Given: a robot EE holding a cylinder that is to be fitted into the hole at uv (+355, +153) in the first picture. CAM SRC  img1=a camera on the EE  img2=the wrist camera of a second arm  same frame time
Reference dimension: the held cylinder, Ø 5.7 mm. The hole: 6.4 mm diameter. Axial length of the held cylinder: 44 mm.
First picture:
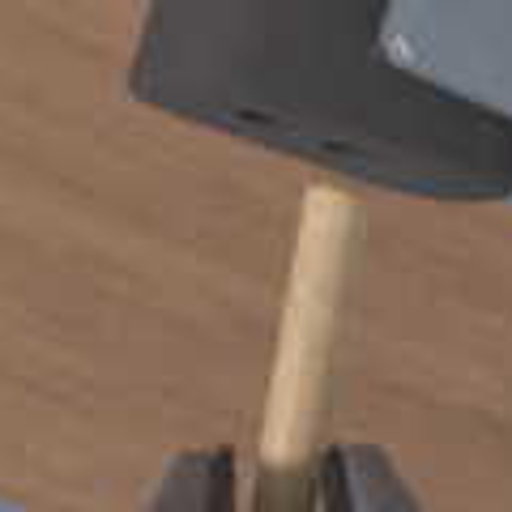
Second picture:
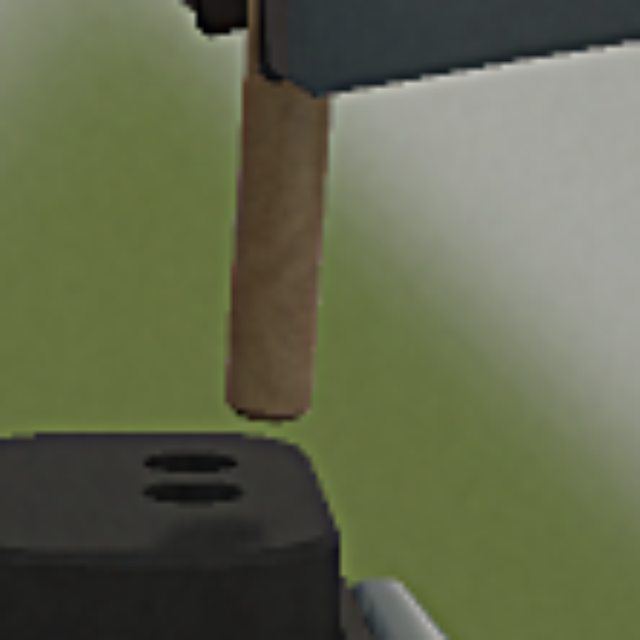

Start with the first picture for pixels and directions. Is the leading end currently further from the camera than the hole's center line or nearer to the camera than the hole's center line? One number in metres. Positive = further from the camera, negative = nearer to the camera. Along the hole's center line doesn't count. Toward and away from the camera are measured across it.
-0.0055
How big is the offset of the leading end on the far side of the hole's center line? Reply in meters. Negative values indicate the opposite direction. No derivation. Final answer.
-0.0055
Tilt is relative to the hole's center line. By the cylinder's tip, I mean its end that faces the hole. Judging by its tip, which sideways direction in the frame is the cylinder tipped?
Left
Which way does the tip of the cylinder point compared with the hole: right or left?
Left
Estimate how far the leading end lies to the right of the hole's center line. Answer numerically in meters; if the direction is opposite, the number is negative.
-0.0004
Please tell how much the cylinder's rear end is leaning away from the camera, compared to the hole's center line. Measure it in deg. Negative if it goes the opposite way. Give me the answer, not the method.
-1.0
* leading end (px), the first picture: (339, 189)
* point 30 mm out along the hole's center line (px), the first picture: (267, 468)
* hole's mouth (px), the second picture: (192, 491)
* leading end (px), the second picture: (267, 413)
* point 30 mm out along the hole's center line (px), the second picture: (194, 18)
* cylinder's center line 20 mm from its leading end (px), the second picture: (286, 106)
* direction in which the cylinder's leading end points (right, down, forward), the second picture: [-0.06, 0.99, 0.10]
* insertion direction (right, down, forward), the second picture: [0.00, 1.00, 0.02]
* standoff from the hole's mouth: 0.0045 m
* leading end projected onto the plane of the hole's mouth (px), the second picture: (266, 483)
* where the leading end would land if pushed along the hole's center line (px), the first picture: (352, 142)
